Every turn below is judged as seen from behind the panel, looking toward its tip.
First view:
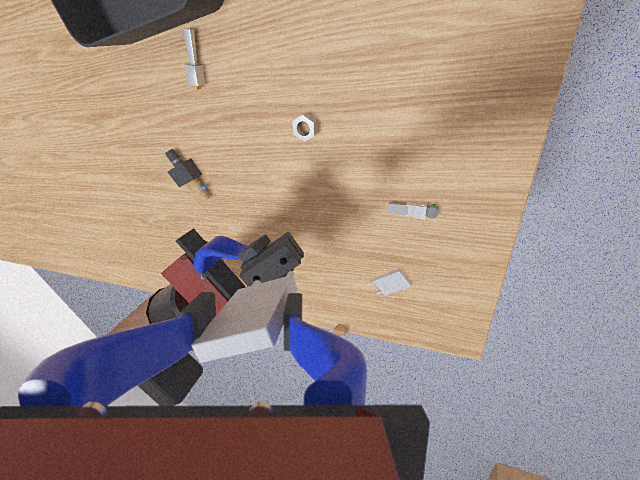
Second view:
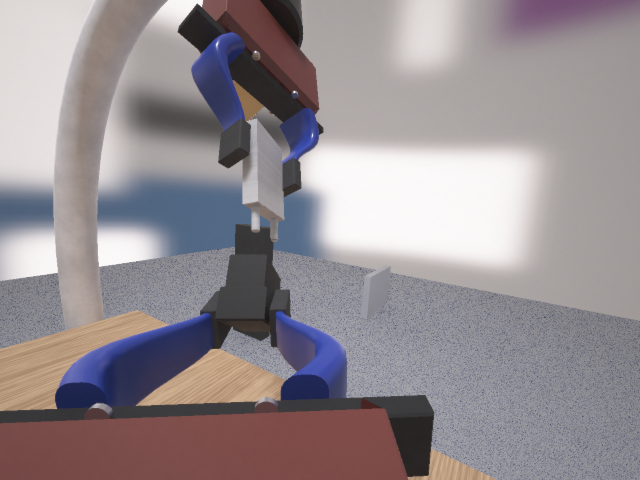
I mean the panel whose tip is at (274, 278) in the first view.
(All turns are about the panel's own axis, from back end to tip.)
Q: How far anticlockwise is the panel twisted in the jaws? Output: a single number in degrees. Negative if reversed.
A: 20
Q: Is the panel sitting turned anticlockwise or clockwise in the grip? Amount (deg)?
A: Anticlockwise, 20°
